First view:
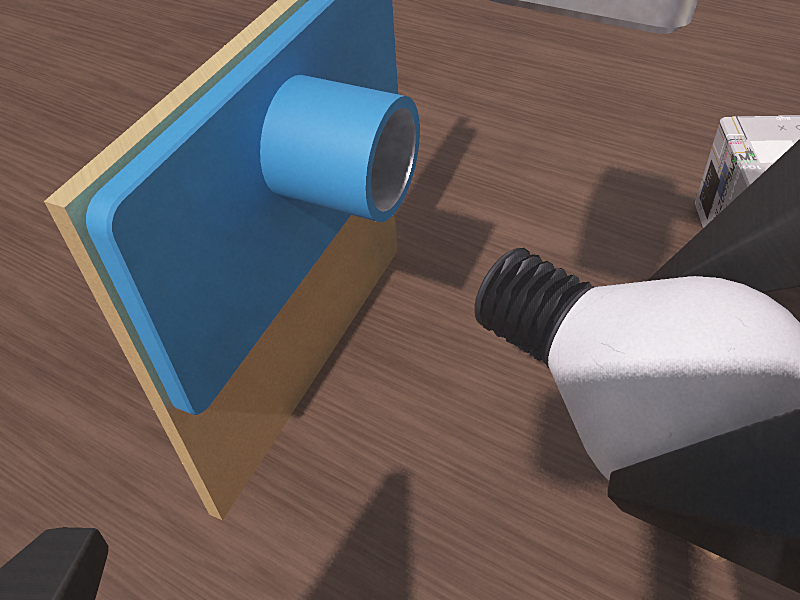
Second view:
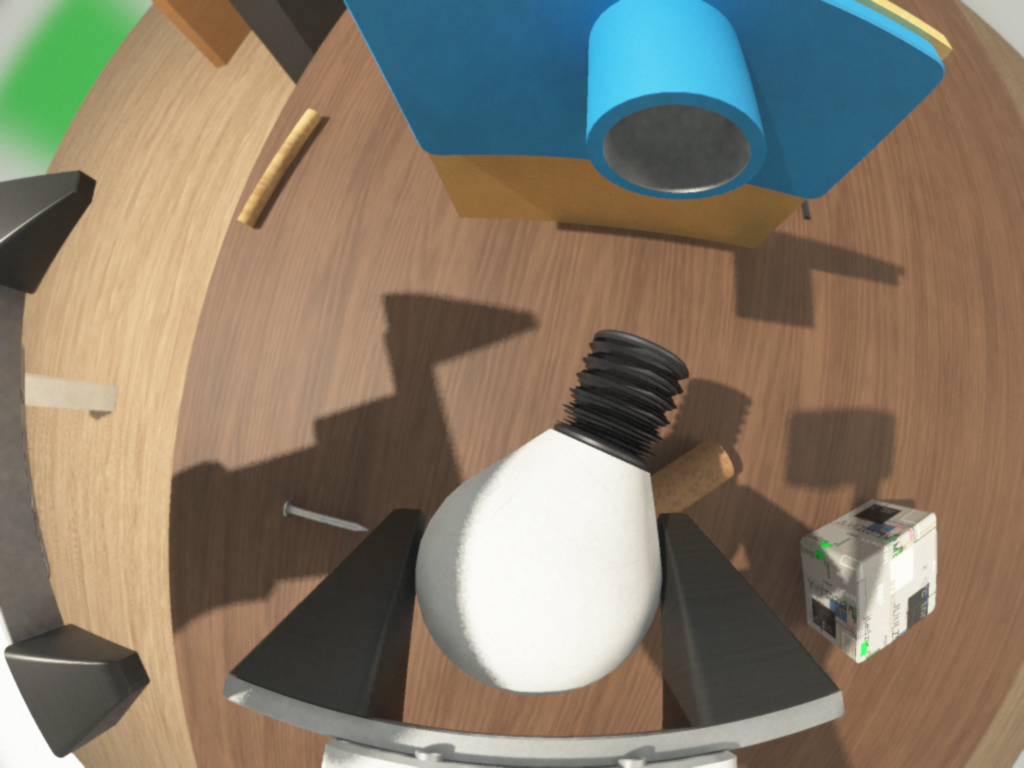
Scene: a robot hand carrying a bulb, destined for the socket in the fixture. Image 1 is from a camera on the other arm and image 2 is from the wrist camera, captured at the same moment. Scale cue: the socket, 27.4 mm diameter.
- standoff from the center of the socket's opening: 30.6 mm
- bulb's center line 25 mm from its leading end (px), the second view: (601, 447)
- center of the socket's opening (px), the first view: (394, 160)
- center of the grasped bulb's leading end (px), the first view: (500, 286)

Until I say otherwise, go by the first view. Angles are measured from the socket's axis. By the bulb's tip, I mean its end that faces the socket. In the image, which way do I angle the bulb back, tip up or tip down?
Tip down
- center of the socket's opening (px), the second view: (676, 154)
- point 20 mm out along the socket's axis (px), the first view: (465, 177)

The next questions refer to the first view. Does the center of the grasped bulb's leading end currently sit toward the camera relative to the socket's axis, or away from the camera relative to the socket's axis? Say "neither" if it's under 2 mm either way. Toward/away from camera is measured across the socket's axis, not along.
away

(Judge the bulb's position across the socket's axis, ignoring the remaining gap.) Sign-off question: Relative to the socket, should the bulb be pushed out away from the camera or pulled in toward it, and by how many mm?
In toward the camera, 26.9 mm
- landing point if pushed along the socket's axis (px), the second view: (646, 237)
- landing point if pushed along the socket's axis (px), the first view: (403, 258)

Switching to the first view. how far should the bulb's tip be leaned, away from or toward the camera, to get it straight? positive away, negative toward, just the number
-14.5°
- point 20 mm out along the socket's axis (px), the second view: (681, 251)
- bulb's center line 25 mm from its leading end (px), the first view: (573, 327)
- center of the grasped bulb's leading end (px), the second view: (642, 352)
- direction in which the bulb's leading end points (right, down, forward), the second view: [0.42, -0.91, 0.06]

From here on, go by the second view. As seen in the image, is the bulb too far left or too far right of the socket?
Too far left
